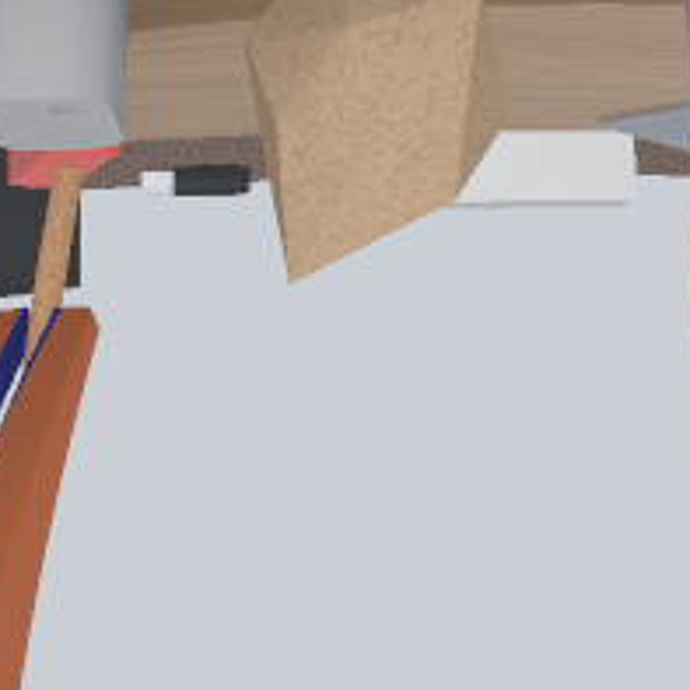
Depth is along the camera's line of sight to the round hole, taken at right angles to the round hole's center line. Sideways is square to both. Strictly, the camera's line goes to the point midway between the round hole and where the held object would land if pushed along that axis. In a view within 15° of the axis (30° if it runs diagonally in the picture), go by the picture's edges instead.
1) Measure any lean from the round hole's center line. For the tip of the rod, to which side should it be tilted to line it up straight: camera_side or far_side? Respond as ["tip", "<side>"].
["tip", "camera_side"]
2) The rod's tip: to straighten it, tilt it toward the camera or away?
Toward, by 17°.
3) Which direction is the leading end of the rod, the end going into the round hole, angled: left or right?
right
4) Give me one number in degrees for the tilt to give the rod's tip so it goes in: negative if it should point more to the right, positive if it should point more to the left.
+9°
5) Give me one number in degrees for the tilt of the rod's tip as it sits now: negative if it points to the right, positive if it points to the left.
-9°
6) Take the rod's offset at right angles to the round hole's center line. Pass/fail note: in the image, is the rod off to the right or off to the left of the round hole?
Off to the right
